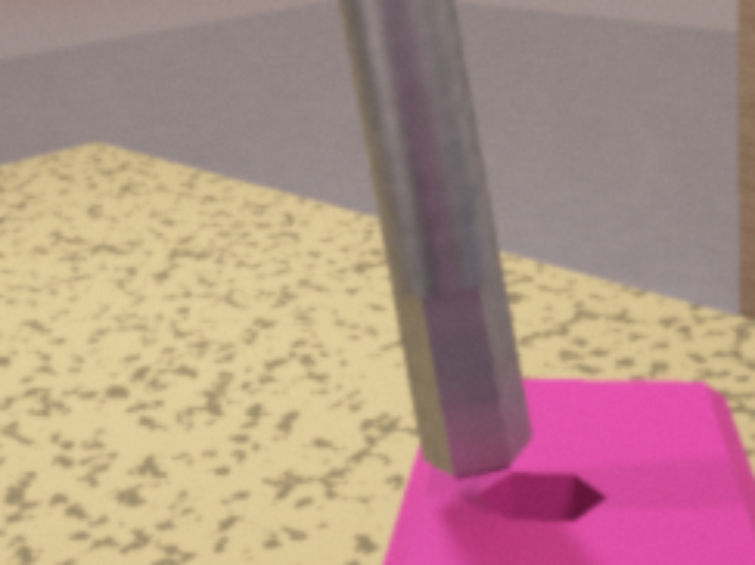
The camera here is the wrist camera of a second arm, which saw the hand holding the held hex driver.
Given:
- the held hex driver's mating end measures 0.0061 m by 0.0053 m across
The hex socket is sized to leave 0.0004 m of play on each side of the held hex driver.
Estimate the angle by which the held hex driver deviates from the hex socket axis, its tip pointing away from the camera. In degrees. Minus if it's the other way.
4
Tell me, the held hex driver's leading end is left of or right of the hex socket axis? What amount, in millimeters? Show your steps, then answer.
Tip at [479, 455], hex socket at [542, 495]
Gap along the axis ≈ 2.1 mm
Pushed straight in, it lands at [480, 494]
Its miss has a component of 61.9 px left
Scale that way ≈ 18.56 px/mm
Offset = 61.9 / 18.56 = 3.3 mm
Answer: left, 3.3 mm
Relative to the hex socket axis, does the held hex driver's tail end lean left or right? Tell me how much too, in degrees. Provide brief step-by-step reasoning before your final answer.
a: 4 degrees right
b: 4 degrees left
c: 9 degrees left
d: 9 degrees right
Tip at [479, 455]
20 mm back along its center line: [413, 94]
If it were straight, that would be at [473, 85]
The difference has a component of 59.3 px left
At about 18.5 px/mm, that's 59.3 / 18.5 = 3.2 mm
Its tail end leans asin(3.2 / 20) = 9° that way, so its tip points right
Answer: c
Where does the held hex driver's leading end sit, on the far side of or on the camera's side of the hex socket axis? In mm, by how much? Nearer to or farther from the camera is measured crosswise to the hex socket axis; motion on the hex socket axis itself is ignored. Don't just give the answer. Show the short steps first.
Tip at [479, 455], hex socket at [542, 495]
Gap along the axis ≈ 2.1 mm
Pushed straight in, it lands at [480, 494]
Its miss has a component of 1.4 px away from the camera
Scale that way ≈ 7.85 px/mm
Offset = 1.4 / 7.85 = 0.2 mm
Answer: far side, 0.2 mm
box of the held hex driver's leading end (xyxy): [427, 430, 532, 482]
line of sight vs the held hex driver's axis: 65 degrees
